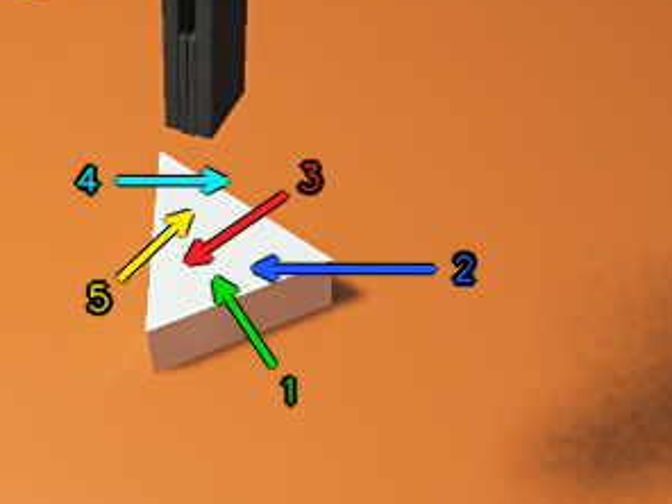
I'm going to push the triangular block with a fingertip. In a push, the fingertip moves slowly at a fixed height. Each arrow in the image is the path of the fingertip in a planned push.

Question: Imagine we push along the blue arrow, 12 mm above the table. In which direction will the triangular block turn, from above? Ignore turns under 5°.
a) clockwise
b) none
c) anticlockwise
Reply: a
